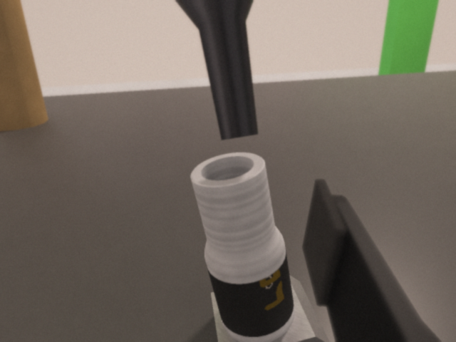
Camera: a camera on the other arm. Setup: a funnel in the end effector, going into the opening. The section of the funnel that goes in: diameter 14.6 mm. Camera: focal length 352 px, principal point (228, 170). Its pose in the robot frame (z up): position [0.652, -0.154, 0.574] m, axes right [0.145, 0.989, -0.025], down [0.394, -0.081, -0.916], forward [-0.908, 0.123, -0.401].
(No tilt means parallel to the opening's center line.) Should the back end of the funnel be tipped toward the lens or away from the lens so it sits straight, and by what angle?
Toward the lens, 20°
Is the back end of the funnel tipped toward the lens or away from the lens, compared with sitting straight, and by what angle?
Away from the lens, 20°
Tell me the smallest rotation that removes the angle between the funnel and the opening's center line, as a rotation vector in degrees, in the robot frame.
[4, 20, 3]
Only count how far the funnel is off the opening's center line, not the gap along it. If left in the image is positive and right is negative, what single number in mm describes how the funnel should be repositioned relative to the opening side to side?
+5.8 mm
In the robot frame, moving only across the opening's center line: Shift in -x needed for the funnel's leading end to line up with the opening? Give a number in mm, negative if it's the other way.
1.1
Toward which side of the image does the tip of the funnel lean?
Left
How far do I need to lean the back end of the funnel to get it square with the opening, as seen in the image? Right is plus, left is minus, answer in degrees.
-2°
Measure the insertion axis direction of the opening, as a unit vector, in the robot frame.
[0.00, 0.16, -0.99]
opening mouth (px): (227, 167)
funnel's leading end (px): (239, 137)
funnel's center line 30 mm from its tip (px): (224, 39)
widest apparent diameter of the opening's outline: 54 px
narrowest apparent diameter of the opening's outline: 22 px
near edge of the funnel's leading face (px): (240, 136)
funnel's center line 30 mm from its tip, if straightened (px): (221, 36)
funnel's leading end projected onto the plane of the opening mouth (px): (244, 164)
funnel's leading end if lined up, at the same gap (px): (221, 140)
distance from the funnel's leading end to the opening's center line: 5.8 mm
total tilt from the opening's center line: 20°
